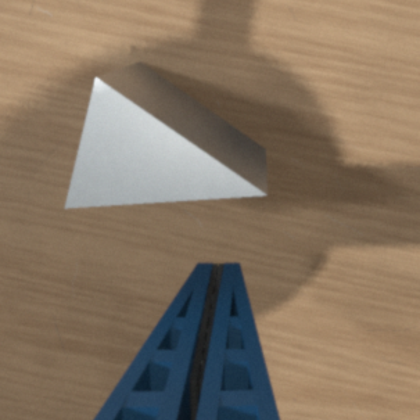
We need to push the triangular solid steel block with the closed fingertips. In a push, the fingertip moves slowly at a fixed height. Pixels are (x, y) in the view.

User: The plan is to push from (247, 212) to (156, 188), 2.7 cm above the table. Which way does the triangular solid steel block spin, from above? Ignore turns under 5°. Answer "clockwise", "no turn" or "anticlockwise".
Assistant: no turn
